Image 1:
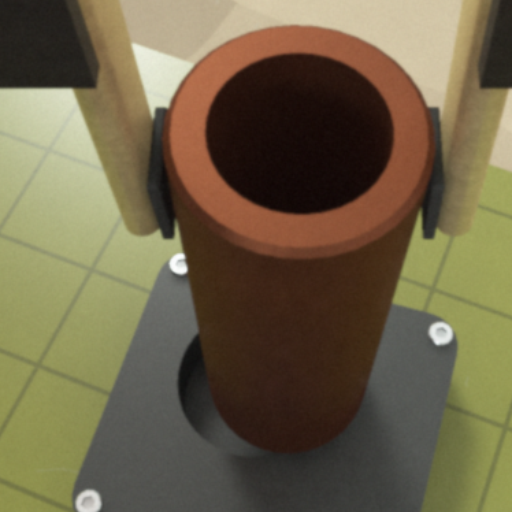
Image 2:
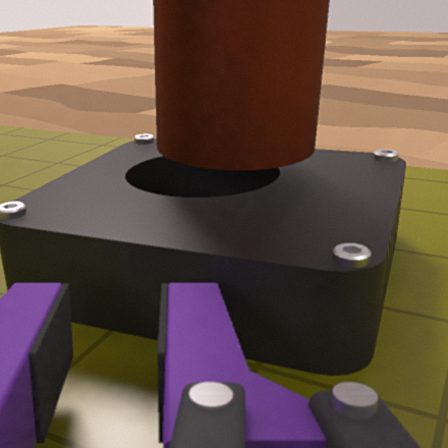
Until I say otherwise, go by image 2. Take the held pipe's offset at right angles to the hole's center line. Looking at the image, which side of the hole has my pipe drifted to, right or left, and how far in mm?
Right, 8 mm
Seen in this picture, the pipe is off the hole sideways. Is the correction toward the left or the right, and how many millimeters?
Toward the left, 8 mm
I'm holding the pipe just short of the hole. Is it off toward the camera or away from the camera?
It's off toward the camera.
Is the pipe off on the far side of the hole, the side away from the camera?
No
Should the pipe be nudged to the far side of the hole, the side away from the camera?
Yes
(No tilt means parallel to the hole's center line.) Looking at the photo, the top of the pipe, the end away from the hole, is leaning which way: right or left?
right
